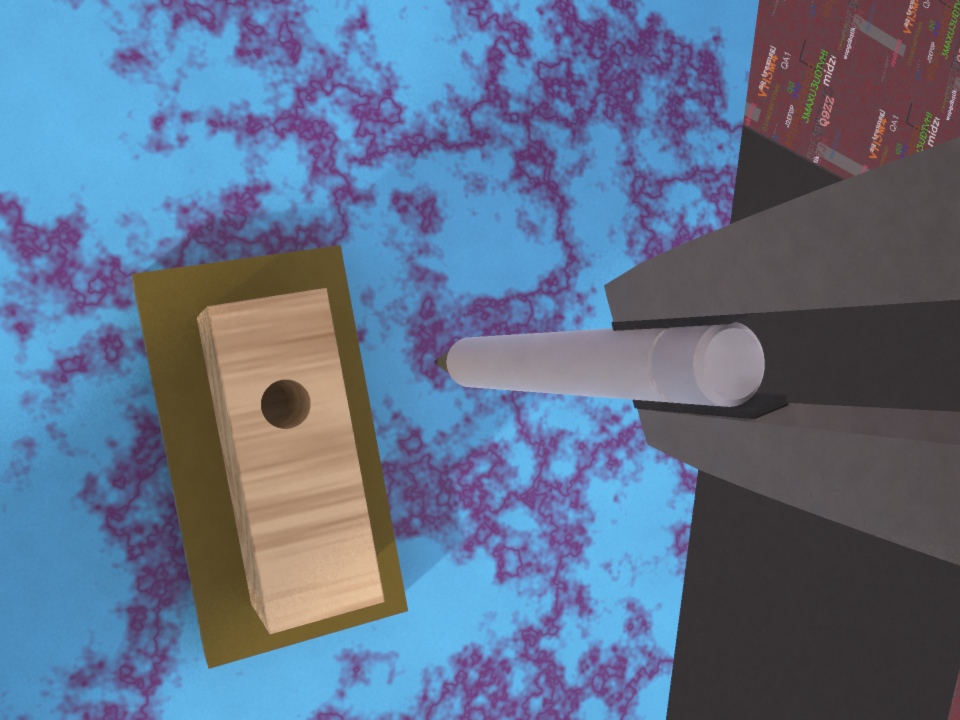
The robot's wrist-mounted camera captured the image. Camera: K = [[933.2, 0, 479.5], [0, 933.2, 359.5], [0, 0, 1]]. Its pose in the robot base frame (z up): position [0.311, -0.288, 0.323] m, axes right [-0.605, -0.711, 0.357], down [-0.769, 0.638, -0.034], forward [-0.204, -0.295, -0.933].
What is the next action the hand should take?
Move the held workpiece 37.0 mm to the left and 10.9 mm toward the bottom of the picture. Then guide it straight in.
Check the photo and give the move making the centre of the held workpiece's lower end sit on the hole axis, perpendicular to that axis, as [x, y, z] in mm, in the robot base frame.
[15.7, 35.2, 0.0]
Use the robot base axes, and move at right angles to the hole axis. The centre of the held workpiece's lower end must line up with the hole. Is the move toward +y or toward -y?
+y
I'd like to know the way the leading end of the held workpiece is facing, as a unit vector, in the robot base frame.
[0.03, -0.01, -1.00]
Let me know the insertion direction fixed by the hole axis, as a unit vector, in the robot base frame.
[0.00, 0.00, -1.00]
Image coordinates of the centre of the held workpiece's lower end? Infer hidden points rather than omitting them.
(436, 362)
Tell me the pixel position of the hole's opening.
(286, 404)
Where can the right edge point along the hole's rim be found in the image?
(310, 404)
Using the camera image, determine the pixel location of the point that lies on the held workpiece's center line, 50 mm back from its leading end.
(513, 362)
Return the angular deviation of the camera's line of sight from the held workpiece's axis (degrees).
19°
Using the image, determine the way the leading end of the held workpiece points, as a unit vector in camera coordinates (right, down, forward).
[-0.37, 0.00, 0.93]
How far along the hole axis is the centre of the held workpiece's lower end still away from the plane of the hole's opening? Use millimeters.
Hard to tell when looking along the axis: roughly 0 to 23 mm. A side view would settle it.
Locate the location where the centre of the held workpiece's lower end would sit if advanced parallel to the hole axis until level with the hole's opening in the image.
(424, 363)
